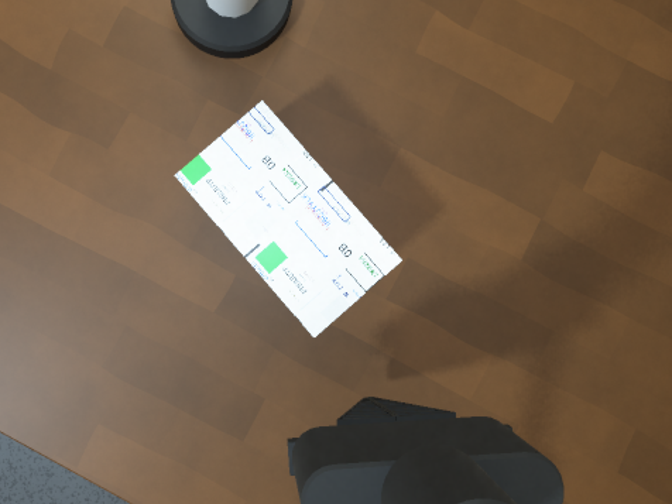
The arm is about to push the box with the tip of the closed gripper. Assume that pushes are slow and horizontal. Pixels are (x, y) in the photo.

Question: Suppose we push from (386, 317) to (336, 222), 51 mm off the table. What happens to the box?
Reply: It slides, and turns counterclockwise by about 15° (seen from above).

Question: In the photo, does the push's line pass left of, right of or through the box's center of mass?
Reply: Right of it

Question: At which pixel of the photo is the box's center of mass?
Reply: (283, 218)

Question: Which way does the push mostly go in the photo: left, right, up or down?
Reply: up
